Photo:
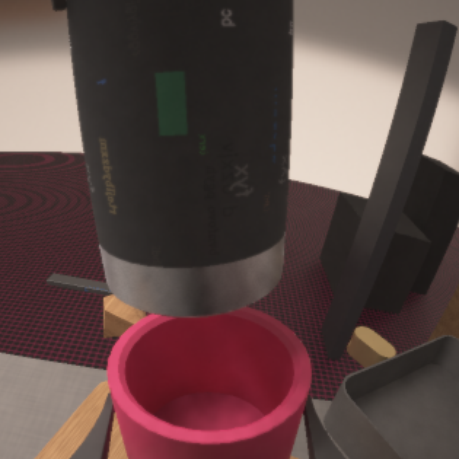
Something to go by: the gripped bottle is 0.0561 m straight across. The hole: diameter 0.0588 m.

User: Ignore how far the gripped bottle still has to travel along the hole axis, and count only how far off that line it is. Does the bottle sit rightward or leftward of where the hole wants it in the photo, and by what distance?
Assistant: Leftward, 4.9 mm
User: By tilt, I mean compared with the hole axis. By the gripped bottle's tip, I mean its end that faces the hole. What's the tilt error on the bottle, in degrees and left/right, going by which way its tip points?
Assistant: 2.1° right
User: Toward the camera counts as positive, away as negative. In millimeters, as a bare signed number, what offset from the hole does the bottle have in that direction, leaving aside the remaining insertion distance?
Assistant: -11.2
